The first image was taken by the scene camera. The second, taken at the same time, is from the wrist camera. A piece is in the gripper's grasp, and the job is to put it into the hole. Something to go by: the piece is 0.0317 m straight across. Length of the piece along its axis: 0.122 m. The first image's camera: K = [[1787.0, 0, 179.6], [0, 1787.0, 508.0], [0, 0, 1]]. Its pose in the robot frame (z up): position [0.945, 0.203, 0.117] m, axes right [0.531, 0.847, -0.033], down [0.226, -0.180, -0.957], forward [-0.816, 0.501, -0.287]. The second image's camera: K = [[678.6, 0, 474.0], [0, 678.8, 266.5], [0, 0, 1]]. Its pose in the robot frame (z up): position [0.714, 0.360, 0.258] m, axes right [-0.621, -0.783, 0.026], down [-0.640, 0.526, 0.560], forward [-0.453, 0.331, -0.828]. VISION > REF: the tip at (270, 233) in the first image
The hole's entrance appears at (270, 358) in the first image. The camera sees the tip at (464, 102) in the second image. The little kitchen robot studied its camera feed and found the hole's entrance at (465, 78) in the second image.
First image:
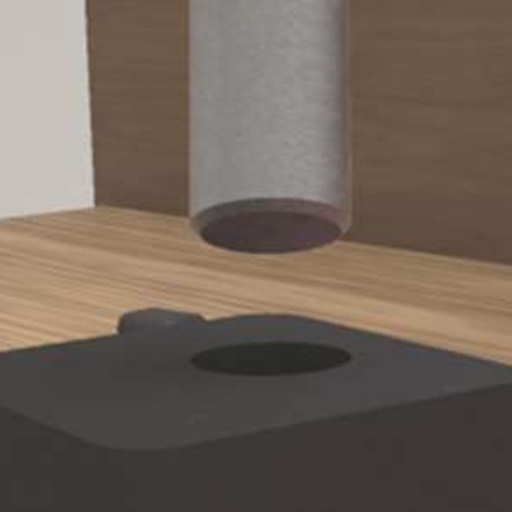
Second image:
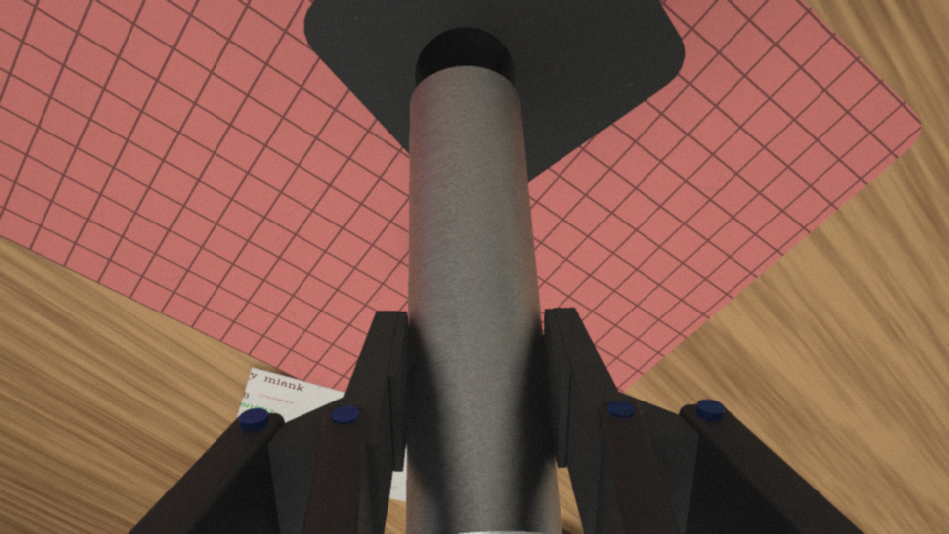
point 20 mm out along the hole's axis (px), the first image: (268, 258)
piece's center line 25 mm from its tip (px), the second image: (467, 170)
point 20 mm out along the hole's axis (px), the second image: (466, 100)
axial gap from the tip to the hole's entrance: 25.1 mm
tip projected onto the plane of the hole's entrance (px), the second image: (463, 74)
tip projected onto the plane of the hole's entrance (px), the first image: (272, 359)
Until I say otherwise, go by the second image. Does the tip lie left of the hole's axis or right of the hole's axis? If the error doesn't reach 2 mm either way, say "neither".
neither
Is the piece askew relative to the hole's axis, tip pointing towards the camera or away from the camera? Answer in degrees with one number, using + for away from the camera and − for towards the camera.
-26
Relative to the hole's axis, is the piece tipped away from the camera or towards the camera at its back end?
away
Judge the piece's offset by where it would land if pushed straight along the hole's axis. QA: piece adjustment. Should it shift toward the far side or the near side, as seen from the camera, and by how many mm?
Far side, 1.2 mm
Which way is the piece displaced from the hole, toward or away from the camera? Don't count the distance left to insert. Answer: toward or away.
toward
